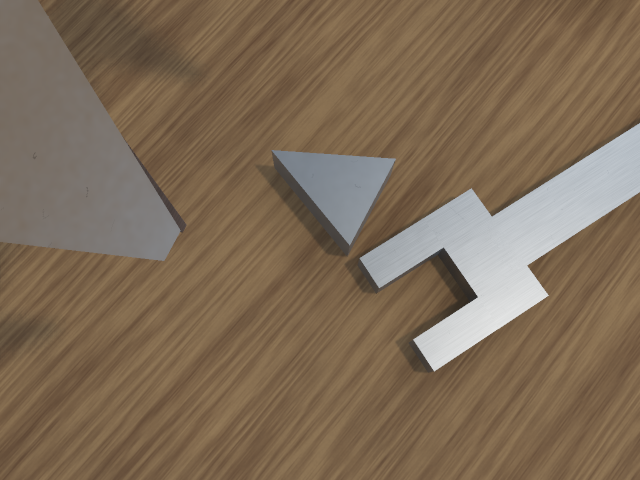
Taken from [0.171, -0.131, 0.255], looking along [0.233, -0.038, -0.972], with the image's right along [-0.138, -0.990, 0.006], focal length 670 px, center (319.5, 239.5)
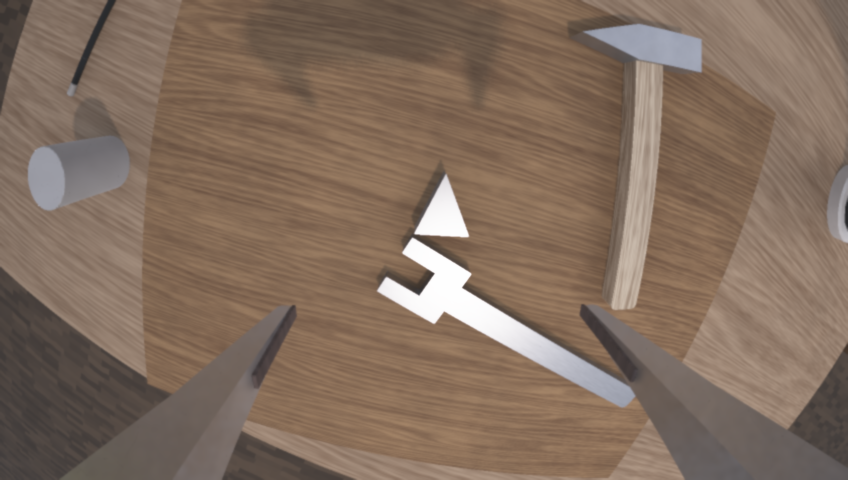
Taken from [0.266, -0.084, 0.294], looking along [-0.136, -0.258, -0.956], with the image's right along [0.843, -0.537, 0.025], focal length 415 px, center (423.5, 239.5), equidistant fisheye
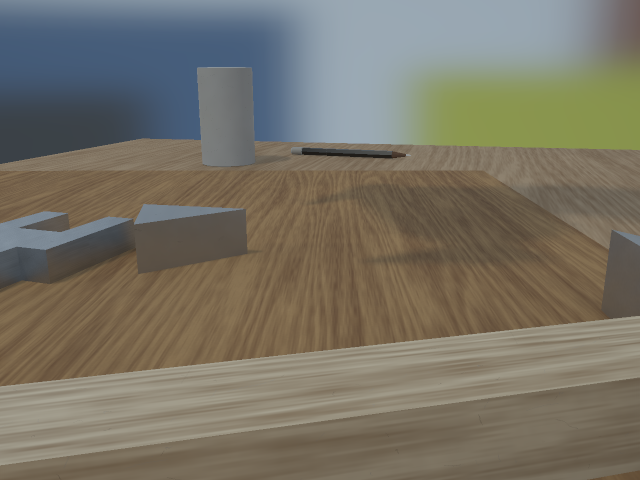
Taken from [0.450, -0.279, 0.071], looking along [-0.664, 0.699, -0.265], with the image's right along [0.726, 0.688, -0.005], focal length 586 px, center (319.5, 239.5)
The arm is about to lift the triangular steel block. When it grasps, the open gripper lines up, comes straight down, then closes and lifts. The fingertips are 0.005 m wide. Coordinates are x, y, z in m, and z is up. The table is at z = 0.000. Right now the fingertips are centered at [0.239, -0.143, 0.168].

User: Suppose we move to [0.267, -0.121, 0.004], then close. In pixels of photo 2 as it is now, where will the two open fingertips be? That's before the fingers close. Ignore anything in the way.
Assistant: [372, 160] and [513, 163]

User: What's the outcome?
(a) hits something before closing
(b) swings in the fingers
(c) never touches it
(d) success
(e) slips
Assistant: c
